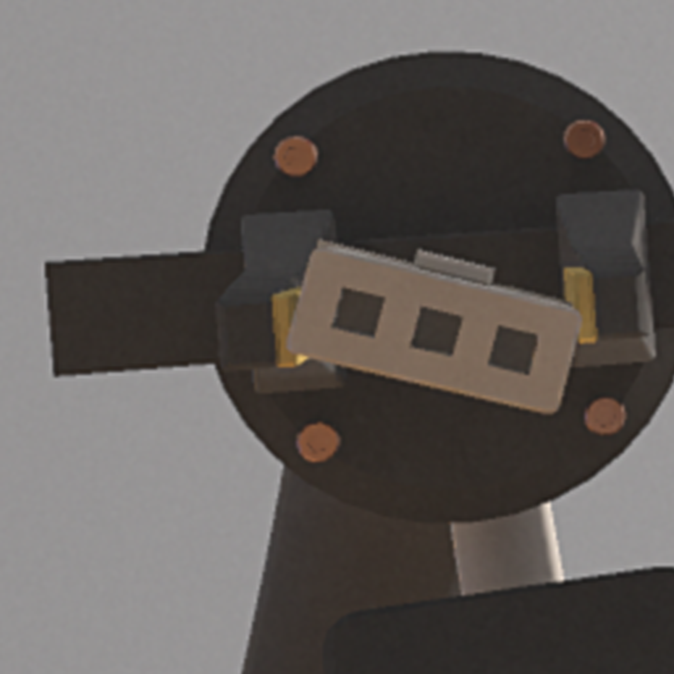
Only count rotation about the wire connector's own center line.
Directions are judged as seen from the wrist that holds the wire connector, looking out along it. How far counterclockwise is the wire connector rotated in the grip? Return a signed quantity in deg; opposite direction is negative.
18.9
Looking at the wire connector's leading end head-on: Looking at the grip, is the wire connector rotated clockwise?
yes
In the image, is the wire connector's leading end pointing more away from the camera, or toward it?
toward
